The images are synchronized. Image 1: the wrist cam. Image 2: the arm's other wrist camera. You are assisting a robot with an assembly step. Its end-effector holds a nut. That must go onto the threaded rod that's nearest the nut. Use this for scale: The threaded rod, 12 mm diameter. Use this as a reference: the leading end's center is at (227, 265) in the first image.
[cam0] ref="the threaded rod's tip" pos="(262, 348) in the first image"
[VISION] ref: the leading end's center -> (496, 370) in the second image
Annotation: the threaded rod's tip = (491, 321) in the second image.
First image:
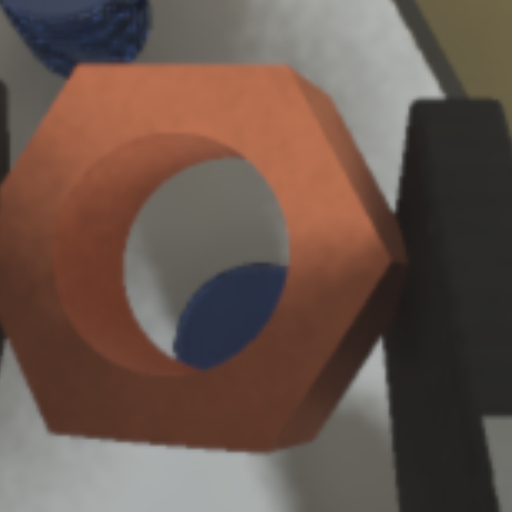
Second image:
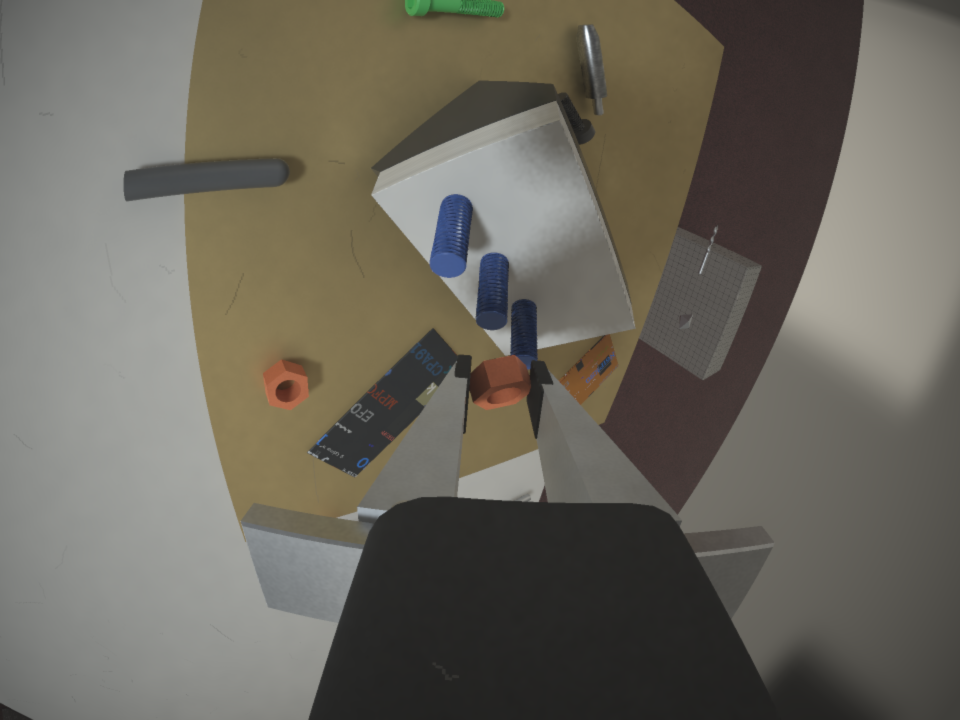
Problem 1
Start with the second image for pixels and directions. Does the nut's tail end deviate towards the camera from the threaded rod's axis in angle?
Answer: No

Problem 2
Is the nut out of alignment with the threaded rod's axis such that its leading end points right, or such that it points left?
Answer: Left

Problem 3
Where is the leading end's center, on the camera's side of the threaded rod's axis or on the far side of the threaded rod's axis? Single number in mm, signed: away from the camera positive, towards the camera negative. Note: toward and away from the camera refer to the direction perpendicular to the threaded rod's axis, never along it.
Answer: 5.5

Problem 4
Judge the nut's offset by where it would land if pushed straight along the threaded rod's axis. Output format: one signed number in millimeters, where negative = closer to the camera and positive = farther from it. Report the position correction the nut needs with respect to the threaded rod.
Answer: -5.5
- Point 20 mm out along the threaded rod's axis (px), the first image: (278, 363)
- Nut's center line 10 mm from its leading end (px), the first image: (168, 254)
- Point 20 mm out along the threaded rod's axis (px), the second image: (488, 369)
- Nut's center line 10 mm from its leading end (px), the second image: (503, 395)
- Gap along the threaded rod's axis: 17.3 mm
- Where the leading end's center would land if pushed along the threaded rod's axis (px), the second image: (498, 330)
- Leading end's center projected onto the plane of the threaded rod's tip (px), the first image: (222, 269)
